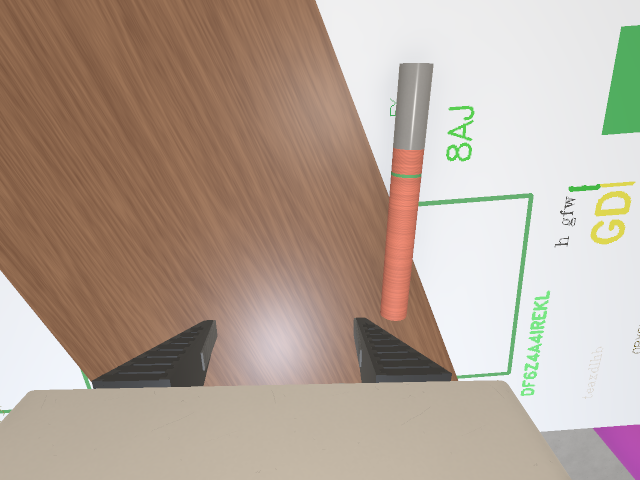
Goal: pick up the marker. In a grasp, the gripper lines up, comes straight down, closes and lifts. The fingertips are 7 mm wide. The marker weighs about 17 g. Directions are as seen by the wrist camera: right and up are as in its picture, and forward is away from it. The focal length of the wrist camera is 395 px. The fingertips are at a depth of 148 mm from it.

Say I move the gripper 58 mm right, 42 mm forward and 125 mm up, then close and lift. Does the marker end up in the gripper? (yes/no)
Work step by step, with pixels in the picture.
Open fingertips: (360, 46) and (466, 46)
Their height above the table: 8 mm
Way in: clear.
Between the pads: nothing. They close 4 mm to the side of it.
Answer: no

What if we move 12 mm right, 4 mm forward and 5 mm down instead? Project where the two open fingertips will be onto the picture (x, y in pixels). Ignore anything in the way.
(251, 339) and (384, 337)

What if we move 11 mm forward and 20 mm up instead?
(223, 273) and (351, 271)
